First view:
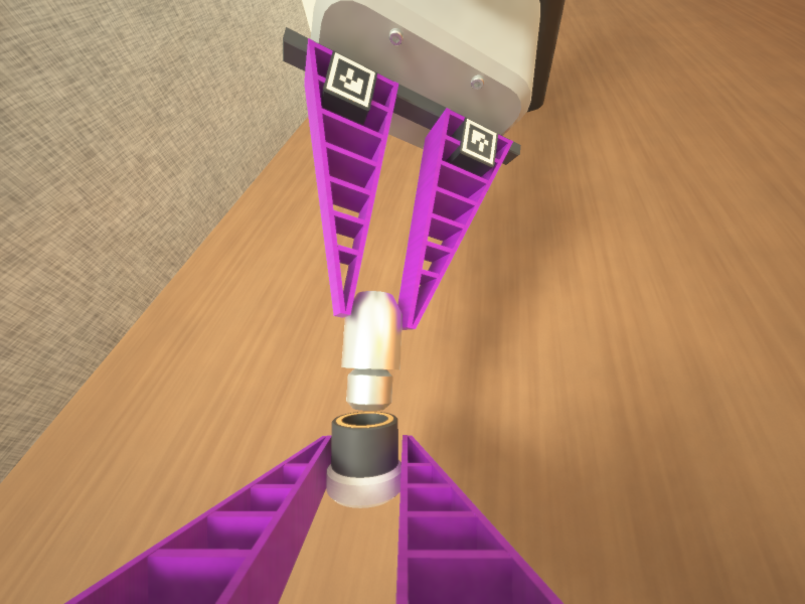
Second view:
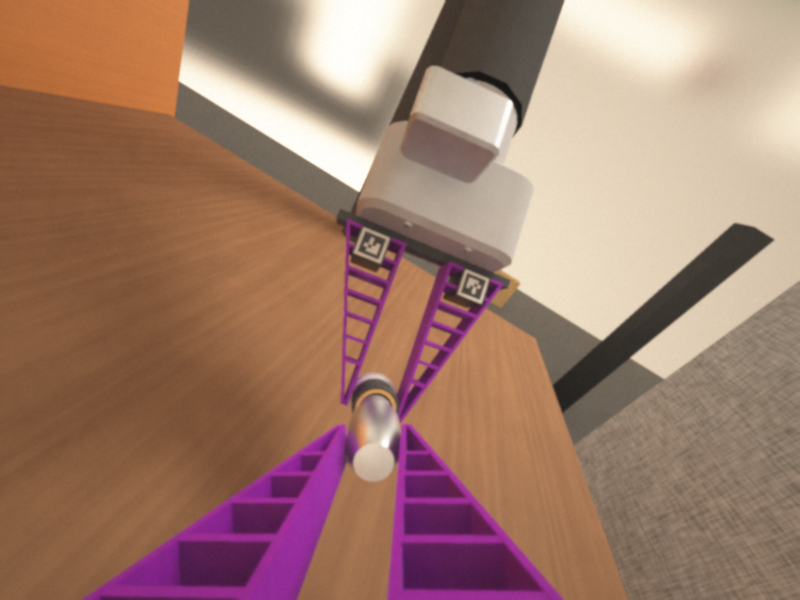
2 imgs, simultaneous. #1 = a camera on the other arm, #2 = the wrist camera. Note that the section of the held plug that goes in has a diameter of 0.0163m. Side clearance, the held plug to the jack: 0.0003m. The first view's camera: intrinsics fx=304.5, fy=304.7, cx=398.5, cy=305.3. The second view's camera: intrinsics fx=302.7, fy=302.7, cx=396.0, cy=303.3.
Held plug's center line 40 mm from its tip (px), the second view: (373, 459)
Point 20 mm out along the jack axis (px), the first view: (364, 362)
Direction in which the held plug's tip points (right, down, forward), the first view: [-0.04, 0.98, -0.20]
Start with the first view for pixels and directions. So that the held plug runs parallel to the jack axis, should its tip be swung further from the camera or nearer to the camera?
Further
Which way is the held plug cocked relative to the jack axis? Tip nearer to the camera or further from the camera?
Nearer
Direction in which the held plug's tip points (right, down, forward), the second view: [-0.07, -0.09, 0.99]
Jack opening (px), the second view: (375, 409)
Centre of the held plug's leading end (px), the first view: (368, 408)
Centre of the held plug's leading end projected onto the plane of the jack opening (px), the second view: (373, 406)
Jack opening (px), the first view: (365, 419)
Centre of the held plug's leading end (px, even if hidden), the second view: (374, 409)
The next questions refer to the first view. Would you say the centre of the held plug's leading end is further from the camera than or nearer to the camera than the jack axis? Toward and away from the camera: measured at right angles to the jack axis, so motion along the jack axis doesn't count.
Nearer
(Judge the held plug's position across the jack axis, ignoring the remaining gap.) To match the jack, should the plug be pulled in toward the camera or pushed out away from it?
Pushed out
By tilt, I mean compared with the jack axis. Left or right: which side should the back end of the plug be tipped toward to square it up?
Left
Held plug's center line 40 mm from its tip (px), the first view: (374, 299)
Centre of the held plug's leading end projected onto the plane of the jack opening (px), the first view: (368, 419)
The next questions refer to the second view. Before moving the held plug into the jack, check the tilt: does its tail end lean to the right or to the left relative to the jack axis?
Left
